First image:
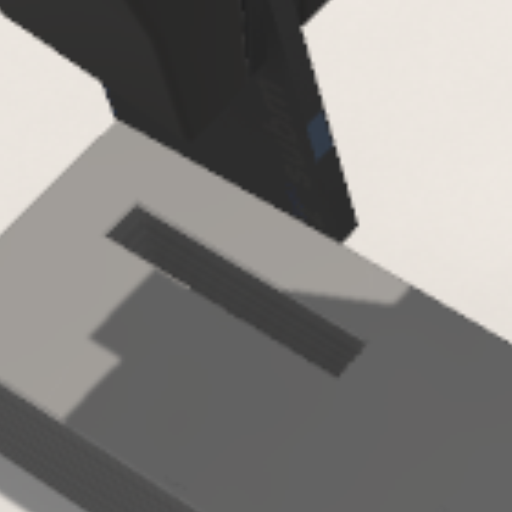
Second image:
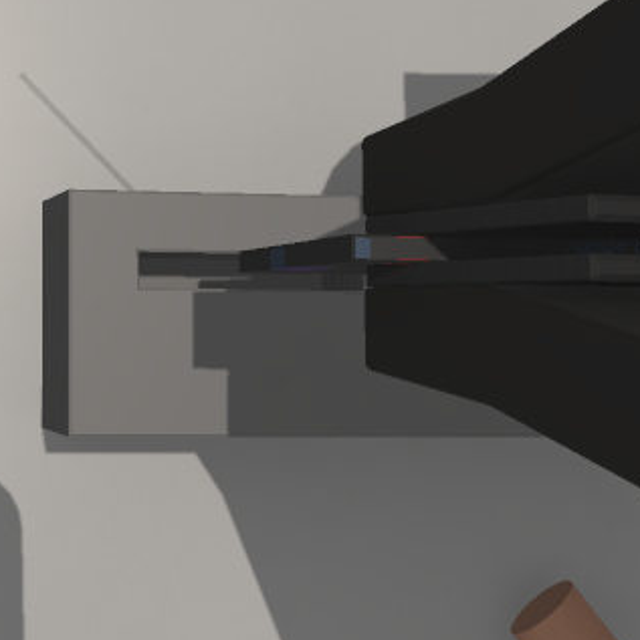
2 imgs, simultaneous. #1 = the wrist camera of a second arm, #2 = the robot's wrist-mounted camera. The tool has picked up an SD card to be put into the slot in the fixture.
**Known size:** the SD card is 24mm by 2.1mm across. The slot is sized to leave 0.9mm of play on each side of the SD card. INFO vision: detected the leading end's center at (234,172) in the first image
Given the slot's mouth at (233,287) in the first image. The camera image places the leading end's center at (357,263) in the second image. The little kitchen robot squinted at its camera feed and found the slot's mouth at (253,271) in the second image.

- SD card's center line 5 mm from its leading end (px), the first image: (221,133)
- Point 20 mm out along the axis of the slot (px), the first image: (192,142)
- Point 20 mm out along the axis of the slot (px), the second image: (319,263)
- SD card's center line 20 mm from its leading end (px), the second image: (439,255)
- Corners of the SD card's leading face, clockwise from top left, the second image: (238,251), (474,254), (474,276), (238,272)
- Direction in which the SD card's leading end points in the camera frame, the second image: [-0.10, 0.10, 0.99]
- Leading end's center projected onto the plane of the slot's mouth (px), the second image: (289,271)
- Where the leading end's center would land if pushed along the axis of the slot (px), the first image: (271,309)
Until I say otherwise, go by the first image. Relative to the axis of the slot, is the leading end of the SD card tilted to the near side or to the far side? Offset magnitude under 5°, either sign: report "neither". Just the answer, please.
neither
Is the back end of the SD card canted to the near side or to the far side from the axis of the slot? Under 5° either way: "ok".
ok
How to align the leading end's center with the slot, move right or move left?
Left
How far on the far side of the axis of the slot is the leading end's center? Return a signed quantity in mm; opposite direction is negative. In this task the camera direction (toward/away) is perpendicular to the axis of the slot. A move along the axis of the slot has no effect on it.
-3.4
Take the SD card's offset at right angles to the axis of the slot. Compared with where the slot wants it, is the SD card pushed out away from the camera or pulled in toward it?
Pulled in
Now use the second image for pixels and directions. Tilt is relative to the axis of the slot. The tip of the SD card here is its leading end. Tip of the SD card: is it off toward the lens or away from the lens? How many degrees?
Away from the lens, 2°
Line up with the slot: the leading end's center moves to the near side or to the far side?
Near side
